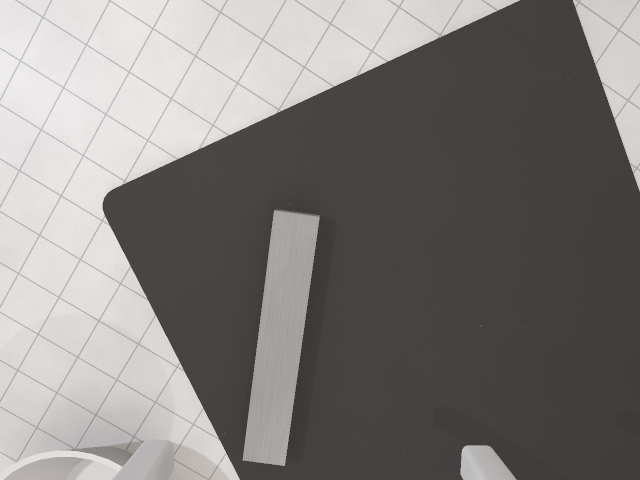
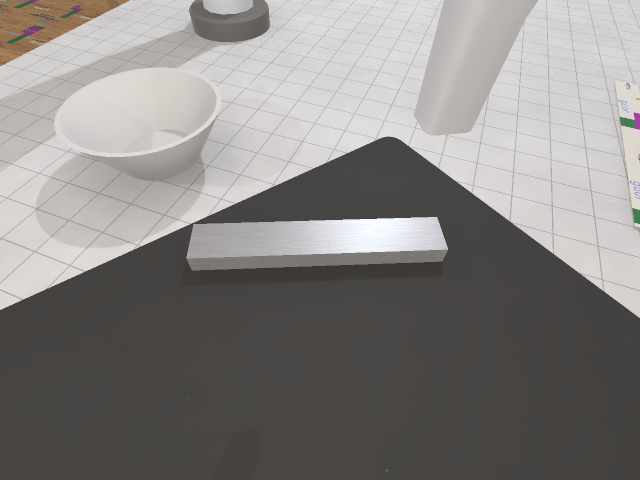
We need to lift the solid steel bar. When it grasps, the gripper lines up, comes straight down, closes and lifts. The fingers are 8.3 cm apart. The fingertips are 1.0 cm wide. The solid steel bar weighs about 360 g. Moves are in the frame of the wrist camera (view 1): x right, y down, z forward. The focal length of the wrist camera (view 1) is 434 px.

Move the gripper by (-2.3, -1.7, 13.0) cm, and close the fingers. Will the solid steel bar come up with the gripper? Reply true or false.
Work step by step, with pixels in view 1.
Open fingertips: (209, 316) and (350, 319)
Their height above the table: 0.3 cm
Way in: clear.
The fingers overlap it by 0.9 cm from their tips.
Width at the pads: 2.5 cm
Once gripped, the pads press on it about 5° from head-on.
Weight: about 360 g
Center of mass: (280, 339), 1.2 cm horizontally from the middle of where it's gripped
The pads can hold that.
Answer: true

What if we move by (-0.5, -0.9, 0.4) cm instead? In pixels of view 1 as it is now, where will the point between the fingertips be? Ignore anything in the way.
(301, 421)

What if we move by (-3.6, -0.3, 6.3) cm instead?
(235, 379)
